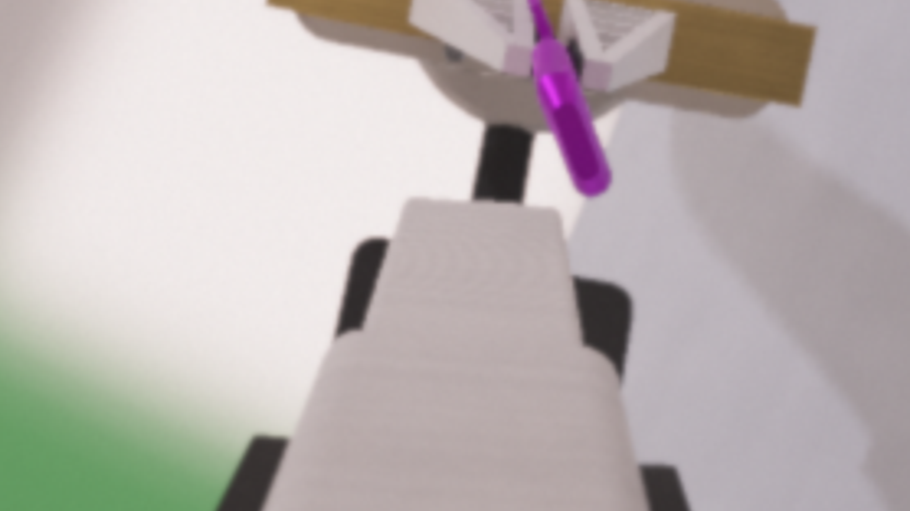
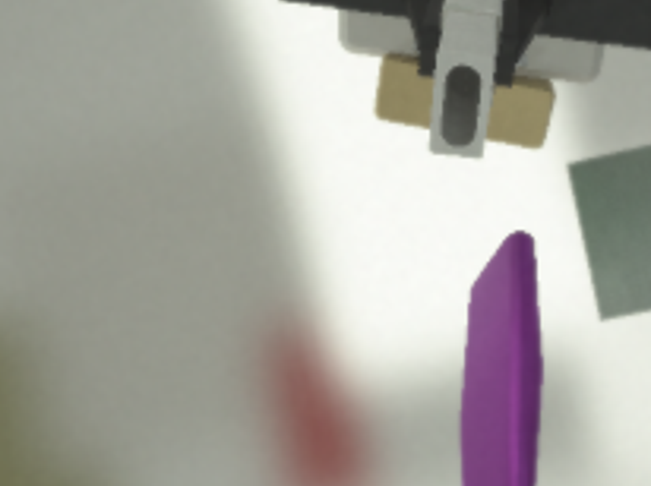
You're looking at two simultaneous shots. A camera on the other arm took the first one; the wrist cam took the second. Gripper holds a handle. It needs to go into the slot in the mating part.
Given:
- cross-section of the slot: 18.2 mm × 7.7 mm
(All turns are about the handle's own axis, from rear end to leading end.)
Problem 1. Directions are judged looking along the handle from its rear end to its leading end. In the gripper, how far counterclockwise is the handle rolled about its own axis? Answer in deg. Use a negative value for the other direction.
-31.9
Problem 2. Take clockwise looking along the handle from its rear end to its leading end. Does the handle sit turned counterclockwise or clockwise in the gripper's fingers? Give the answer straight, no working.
Clockwise
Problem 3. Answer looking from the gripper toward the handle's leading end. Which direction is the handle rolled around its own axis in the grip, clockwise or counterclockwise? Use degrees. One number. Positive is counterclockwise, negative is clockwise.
-31.9
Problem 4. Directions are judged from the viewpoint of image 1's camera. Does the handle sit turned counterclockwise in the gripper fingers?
Yes
